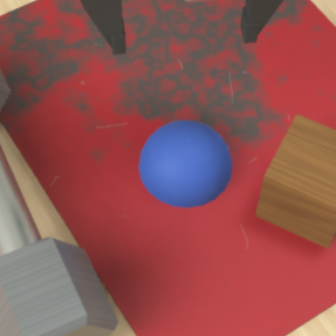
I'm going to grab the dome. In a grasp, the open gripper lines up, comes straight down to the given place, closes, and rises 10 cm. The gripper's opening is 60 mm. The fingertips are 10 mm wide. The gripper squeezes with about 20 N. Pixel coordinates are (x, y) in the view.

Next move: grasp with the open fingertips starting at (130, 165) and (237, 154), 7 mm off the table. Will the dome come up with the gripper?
Yes
